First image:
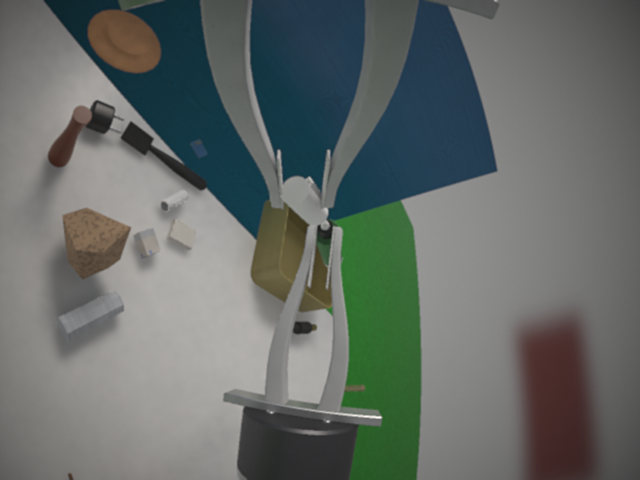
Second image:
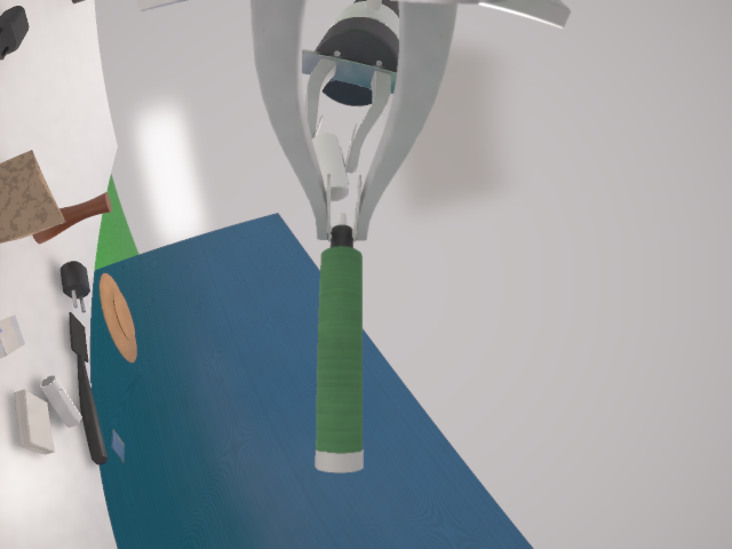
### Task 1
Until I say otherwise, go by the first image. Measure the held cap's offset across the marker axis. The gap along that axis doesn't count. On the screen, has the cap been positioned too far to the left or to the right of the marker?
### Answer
It has been positioned too far to the left.

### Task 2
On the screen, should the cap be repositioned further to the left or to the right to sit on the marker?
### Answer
It should be repositioned further to the right.

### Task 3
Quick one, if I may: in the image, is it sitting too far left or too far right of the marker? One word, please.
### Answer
left

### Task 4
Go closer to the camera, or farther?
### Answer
Closer.

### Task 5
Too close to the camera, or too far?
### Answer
Too far.

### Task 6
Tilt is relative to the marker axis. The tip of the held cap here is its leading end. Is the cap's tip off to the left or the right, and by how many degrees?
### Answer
The right, 11°
